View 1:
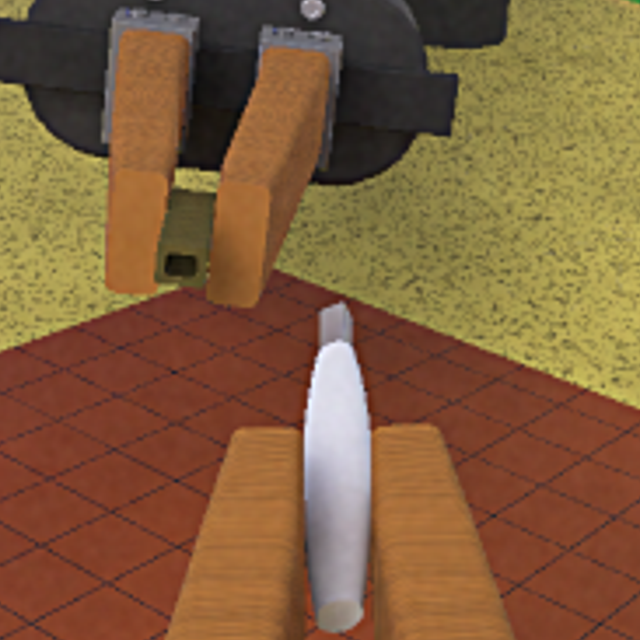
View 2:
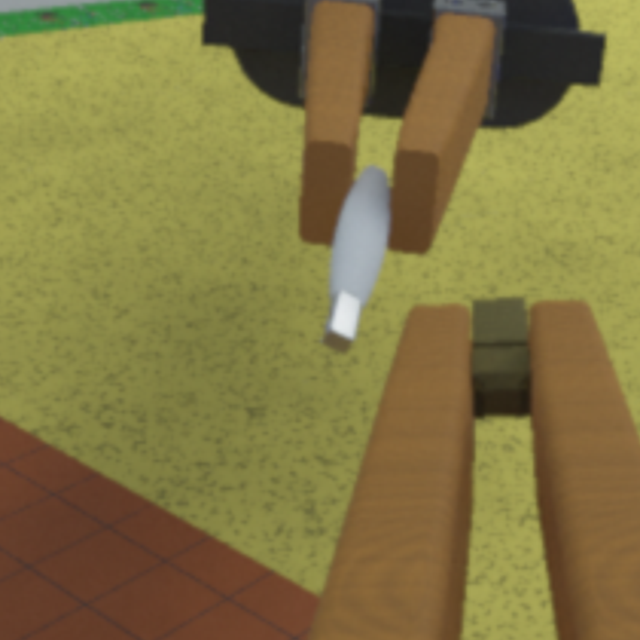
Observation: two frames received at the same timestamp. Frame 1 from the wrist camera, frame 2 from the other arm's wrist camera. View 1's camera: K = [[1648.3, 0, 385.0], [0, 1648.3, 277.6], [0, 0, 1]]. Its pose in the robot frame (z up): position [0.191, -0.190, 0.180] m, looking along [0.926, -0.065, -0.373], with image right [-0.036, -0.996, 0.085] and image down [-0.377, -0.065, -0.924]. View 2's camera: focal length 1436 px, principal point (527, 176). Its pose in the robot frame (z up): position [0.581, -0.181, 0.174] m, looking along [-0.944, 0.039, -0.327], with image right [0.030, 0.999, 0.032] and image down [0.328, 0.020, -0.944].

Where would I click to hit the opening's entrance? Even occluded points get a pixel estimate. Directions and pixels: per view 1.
(181, 266)
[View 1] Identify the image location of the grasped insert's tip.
(335, 314)
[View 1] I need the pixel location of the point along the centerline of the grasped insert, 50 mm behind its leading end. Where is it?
(337, 499)
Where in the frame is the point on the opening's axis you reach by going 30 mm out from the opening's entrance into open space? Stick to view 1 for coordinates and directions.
(161, 361)
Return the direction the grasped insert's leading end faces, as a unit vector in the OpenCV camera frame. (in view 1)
[-0.03, -0.40, 0.92]
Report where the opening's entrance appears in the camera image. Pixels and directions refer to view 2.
(499, 318)
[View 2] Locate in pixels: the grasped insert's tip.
(337, 341)
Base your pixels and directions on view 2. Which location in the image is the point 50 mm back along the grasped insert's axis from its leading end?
(366, 217)
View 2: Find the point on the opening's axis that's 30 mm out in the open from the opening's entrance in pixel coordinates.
(497, 239)
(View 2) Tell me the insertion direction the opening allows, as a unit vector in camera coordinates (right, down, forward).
[0.03, 0.31, -0.95]
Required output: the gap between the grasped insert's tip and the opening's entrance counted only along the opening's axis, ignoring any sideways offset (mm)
2.3 mm
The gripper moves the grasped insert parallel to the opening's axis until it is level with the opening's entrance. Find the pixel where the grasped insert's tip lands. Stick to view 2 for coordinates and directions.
(336, 349)
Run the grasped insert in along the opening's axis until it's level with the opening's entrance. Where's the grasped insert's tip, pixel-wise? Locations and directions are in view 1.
(334, 307)
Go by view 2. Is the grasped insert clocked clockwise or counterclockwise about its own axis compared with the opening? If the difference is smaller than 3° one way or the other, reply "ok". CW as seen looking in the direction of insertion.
Counterclockwise
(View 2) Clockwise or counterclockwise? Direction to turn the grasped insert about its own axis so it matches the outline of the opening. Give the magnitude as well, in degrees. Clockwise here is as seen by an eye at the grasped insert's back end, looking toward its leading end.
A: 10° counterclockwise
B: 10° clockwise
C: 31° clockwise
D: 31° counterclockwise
C
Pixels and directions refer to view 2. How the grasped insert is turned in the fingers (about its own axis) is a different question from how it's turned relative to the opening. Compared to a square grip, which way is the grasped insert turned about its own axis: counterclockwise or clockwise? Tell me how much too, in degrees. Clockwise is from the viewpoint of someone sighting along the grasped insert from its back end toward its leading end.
Counterclockwise, 23°
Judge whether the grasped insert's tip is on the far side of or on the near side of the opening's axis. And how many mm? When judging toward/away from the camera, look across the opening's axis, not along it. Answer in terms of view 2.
Far side, 6.6 mm
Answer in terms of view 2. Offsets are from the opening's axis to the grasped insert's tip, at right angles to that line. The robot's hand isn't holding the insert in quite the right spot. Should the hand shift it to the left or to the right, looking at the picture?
It should shift it to the right.
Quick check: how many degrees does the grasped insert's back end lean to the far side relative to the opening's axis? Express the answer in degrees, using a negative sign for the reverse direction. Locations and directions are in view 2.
0
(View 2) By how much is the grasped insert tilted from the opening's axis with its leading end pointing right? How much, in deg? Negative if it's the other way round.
0
